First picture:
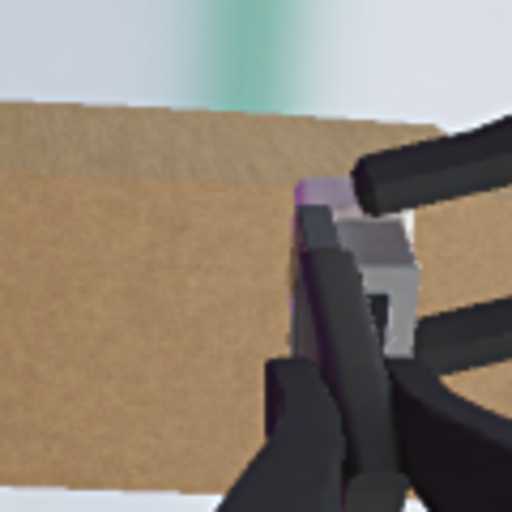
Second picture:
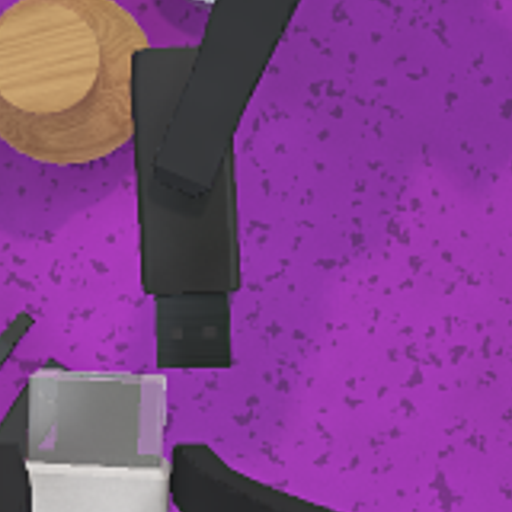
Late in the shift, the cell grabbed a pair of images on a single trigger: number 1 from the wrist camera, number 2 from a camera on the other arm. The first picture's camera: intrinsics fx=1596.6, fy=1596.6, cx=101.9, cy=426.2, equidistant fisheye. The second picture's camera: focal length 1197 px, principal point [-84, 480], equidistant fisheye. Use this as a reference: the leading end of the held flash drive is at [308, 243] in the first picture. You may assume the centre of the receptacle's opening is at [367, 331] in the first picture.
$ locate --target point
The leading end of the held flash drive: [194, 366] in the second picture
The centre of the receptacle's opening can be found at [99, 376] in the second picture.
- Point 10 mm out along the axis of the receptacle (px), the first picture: [378, 374]
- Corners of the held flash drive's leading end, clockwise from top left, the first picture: [296, 203], [330, 204], [320, 280], [286, 280]
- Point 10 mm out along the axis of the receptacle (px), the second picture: [101, 311]
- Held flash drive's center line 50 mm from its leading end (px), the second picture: [177, 56]
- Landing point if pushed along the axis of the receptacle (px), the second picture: [194, 375]
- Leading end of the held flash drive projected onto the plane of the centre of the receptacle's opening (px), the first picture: [307, 237]

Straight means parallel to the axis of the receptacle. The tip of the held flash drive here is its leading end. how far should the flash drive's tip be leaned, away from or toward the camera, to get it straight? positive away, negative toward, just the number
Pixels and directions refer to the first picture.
+5°

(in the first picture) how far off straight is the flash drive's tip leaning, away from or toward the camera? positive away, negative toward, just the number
-5°

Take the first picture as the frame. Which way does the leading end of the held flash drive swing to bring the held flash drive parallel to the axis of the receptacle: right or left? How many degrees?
0 degrees

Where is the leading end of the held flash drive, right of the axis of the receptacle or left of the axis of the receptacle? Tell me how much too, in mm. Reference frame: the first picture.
Left, 5 mm

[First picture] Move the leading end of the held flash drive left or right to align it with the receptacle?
Right

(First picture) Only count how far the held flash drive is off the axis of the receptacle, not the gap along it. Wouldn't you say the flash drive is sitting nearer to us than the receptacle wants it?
Yes

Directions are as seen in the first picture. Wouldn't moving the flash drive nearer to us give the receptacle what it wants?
No
